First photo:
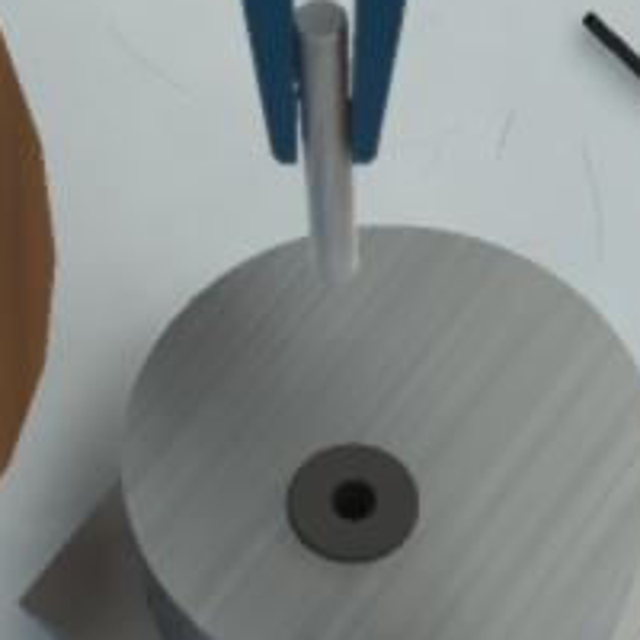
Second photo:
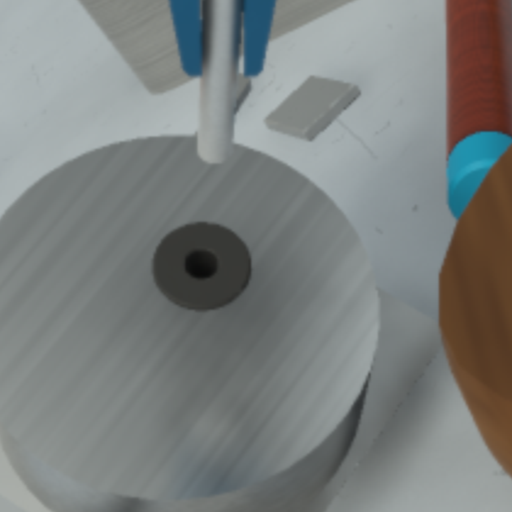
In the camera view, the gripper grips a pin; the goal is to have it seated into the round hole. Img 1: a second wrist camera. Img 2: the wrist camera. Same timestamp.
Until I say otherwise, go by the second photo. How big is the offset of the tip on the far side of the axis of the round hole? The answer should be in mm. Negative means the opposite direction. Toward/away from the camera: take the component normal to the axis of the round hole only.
-6.1
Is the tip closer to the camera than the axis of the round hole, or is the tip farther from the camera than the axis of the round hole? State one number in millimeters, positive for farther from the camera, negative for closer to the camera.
-6.1
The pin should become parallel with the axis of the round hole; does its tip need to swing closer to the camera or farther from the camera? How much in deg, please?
0.1° closer
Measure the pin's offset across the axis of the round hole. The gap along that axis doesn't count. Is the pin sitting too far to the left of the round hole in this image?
No
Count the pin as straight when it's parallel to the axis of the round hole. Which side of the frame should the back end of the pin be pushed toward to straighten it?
Left
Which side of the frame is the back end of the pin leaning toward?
Right
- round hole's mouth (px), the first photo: (353, 499)
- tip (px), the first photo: (334, 266)
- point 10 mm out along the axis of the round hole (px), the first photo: (354, 458)
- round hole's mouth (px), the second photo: (201, 263)
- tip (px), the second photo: (214, 150)
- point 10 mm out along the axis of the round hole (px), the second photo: (200, 229)
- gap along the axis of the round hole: 38.7 mm
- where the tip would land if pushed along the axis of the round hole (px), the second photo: (216, 295)
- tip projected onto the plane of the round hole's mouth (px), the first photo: (333, 456)
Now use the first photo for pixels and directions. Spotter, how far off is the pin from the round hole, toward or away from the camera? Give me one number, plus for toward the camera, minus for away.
-6.0 mm
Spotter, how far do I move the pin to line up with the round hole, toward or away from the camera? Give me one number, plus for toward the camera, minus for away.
+6.0 mm
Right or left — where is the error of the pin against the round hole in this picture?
Left
